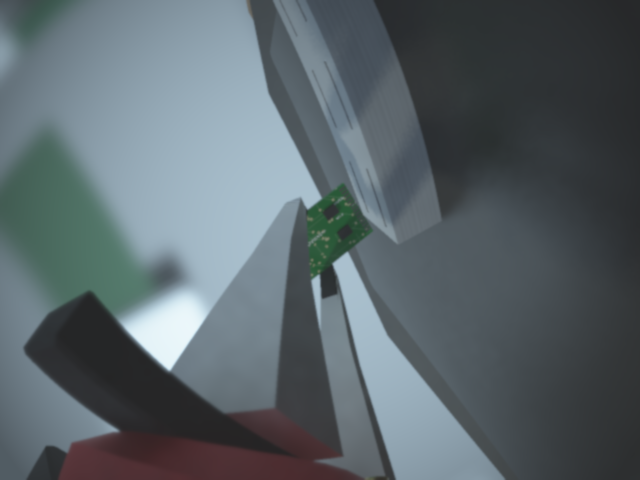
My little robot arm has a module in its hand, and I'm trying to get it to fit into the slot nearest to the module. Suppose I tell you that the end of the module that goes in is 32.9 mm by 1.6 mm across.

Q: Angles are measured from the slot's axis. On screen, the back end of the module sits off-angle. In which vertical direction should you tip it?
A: Up
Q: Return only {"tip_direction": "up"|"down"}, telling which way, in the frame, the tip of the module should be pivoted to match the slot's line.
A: {"tip_direction": "down"}
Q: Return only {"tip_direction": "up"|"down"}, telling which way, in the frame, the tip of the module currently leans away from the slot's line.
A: {"tip_direction": "up"}
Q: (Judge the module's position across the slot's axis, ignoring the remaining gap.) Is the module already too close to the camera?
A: No
